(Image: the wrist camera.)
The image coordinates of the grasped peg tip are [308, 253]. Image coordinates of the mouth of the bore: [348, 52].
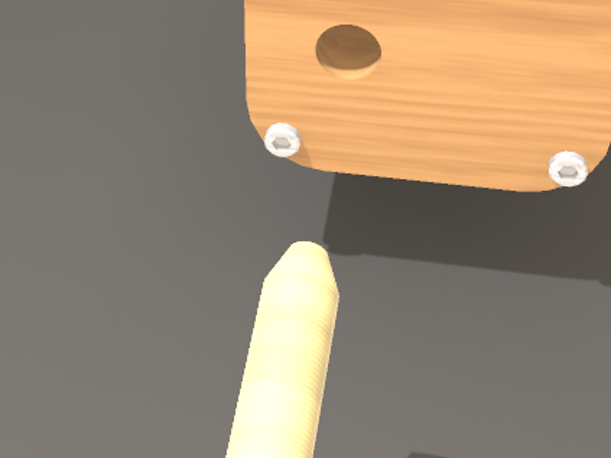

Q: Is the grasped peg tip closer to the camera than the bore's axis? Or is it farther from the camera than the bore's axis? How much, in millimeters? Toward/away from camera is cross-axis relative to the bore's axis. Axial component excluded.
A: Farther, 0.4 mm

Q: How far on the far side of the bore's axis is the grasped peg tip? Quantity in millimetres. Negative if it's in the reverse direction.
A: +0.4

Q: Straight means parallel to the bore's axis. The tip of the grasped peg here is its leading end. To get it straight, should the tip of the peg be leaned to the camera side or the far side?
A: Lean it 11.7° to the far side.

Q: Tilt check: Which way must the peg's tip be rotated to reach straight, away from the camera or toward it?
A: The tip must be rotated 11.7° away from the camera.

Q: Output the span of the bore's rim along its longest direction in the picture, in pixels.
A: 67 px

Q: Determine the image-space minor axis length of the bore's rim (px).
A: 54 px

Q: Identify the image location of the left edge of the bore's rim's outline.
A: [315, 45]

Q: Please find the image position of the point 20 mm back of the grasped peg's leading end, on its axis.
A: [278, 407]

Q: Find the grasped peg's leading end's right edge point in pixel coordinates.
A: [327, 258]

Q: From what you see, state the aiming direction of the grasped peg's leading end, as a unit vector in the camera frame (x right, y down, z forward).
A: [0.22, -0.66, 0.72]

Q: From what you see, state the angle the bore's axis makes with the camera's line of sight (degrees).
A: 34.3°

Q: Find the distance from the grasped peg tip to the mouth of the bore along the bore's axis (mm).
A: 42.0 mm

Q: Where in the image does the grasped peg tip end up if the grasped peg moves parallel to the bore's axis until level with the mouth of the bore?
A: [348, 54]

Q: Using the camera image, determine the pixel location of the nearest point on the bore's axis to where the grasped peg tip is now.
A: [308, 251]
